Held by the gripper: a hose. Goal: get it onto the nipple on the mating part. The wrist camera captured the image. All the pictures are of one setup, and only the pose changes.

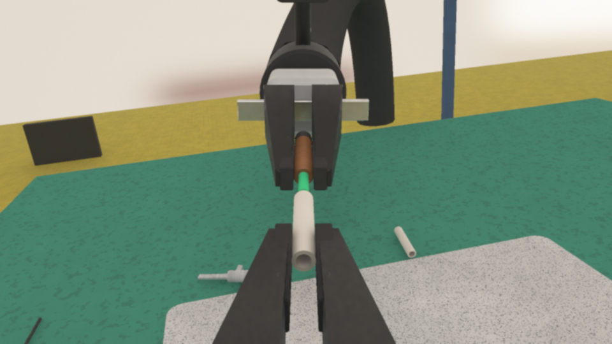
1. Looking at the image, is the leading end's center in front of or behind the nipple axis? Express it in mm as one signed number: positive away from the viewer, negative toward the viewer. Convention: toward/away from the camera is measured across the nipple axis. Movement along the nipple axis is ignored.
0.2
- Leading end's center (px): x=303, y=198
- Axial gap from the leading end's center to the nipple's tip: 5.8 mm

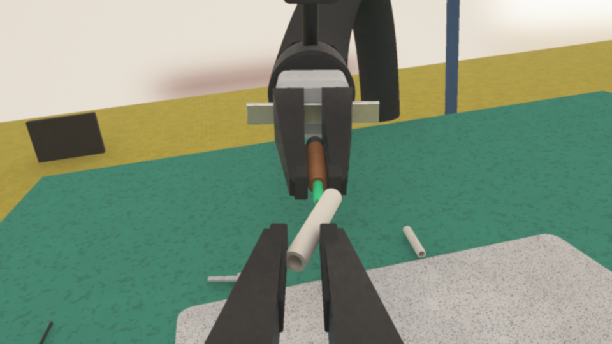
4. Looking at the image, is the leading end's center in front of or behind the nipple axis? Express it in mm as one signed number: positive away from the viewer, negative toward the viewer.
-4.3
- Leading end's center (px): x=332, y=196
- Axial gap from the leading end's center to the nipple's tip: 3.8 mm

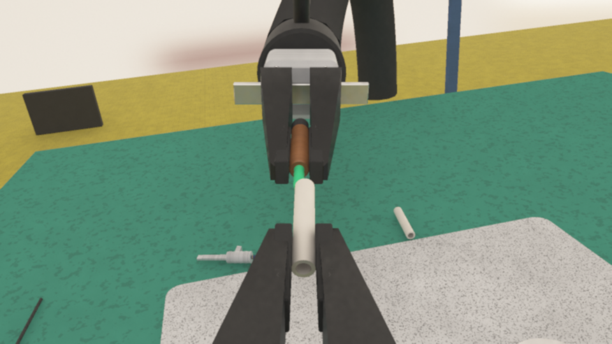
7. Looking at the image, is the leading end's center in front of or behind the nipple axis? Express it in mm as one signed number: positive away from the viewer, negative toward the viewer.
-2.8
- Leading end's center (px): x=304, y=186
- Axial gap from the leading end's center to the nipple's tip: 3.1 mm

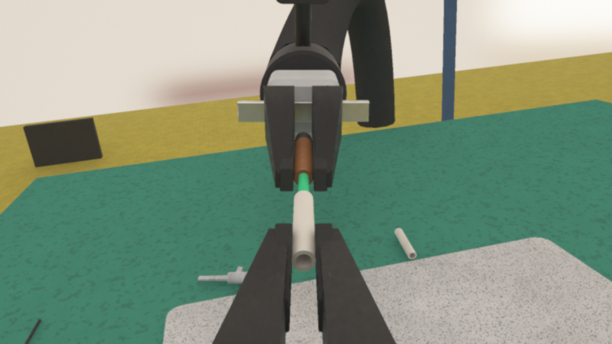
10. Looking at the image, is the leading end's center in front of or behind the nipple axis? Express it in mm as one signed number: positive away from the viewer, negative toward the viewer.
0.0
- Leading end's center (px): x=303, y=198
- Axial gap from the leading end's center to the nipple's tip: 5.0 mm

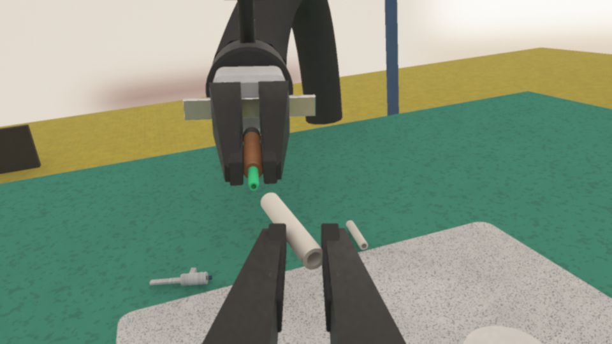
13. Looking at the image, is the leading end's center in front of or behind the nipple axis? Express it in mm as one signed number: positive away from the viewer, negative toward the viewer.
2.7
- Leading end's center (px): x=269, y=201
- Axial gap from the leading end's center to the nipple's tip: 10.7 mm

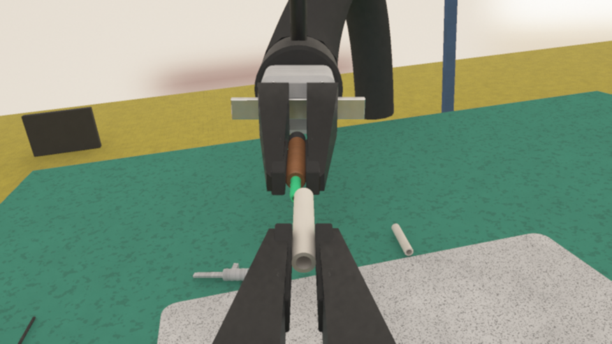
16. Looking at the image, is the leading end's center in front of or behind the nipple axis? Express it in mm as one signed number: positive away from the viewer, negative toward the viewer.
-1.4
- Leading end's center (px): x=303, y=196
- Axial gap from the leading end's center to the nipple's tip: 0.2 mm

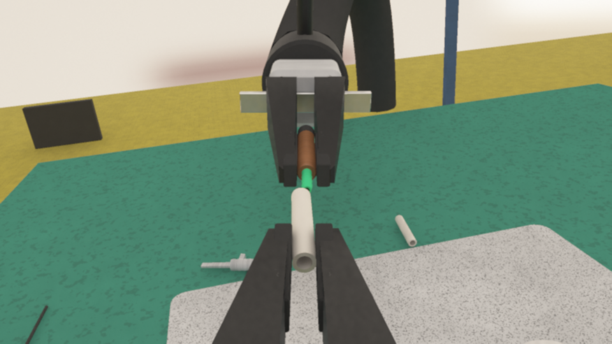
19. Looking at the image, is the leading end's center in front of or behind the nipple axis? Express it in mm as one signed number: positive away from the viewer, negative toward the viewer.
-1.5
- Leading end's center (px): x=301, y=196
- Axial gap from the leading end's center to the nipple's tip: 8.4 mm
